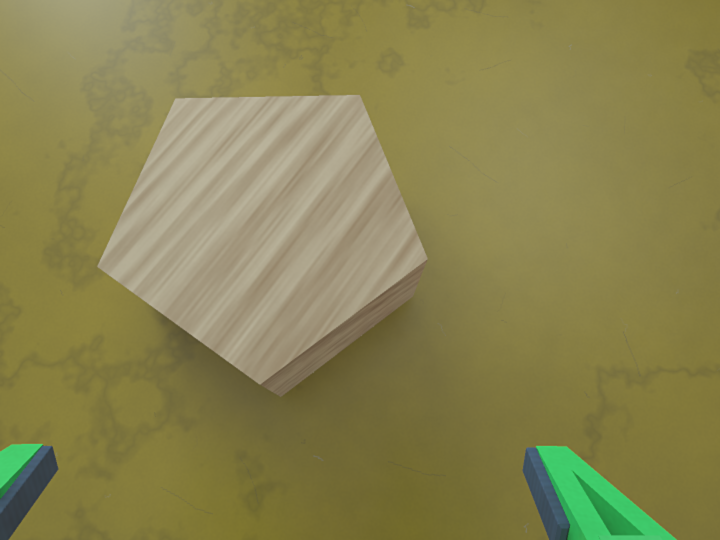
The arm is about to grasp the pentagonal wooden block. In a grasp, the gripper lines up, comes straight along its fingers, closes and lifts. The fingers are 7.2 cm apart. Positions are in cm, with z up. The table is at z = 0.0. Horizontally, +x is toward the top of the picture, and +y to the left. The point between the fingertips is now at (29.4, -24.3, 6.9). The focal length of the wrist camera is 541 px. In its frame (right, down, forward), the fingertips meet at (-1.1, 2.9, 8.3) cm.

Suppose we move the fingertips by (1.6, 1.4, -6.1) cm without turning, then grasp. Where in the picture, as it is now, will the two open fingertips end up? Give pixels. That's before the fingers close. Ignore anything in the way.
(134, 389) and (400, 390)

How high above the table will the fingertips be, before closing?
0.8 cm

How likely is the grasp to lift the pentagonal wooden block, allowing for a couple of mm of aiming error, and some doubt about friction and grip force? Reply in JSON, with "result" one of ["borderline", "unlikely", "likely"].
{"result": "unlikely"}

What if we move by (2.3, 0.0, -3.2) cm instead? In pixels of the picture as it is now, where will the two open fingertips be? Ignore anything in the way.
(149, 344) and (471, 346)

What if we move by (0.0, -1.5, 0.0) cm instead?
(152, 458) and (618, 460)

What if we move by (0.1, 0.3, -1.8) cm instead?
(92, 446) and (479, 447)
